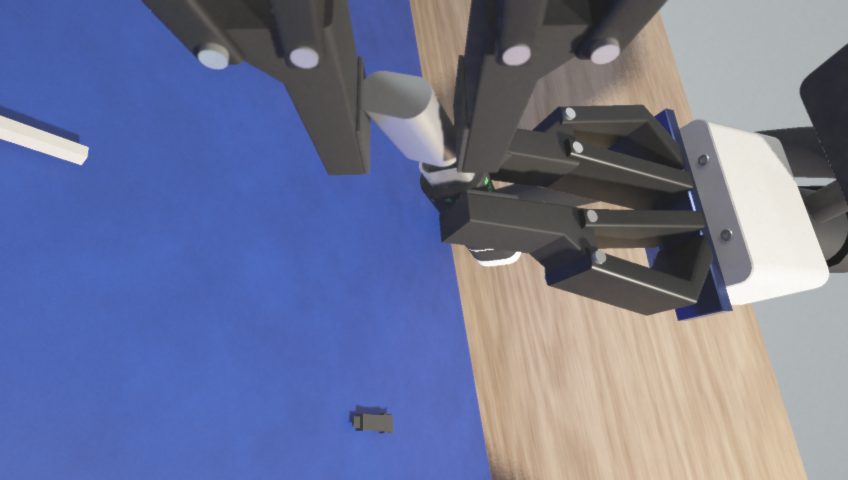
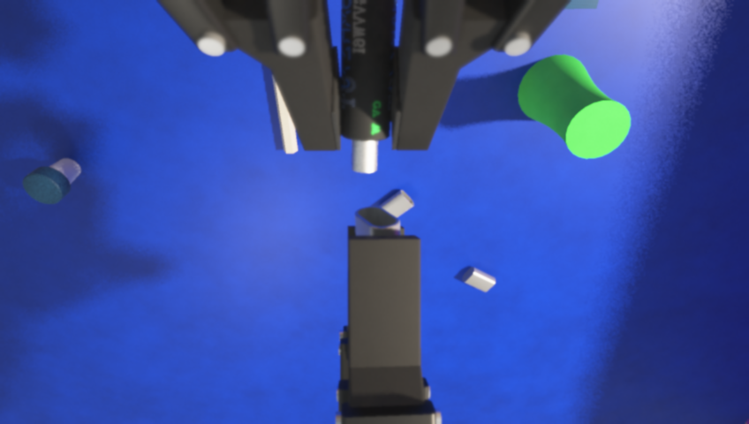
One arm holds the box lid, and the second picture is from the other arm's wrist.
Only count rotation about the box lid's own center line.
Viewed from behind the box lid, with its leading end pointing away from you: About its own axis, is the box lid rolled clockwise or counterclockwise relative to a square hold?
Clockwise

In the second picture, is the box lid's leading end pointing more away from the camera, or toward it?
Toward
